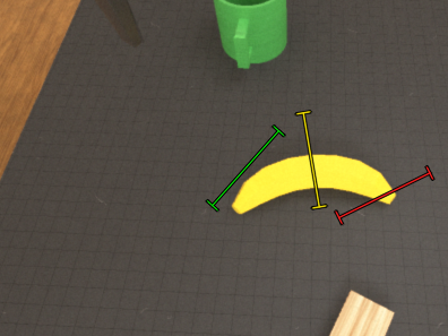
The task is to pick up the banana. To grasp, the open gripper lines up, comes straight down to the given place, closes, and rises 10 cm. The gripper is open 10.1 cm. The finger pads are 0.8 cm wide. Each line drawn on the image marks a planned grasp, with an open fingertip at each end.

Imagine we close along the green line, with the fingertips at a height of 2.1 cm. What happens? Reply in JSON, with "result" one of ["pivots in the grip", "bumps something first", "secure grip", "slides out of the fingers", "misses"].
{"result": "misses"}
